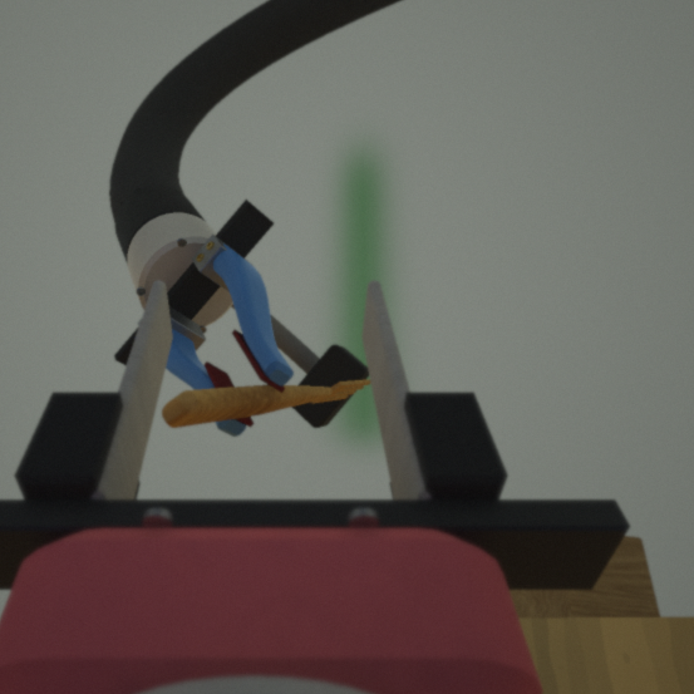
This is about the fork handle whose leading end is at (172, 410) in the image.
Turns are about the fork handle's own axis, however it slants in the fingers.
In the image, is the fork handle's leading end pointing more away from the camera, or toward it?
toward
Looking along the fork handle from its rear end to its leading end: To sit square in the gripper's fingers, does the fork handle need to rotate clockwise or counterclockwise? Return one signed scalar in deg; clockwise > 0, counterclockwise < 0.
+18.4
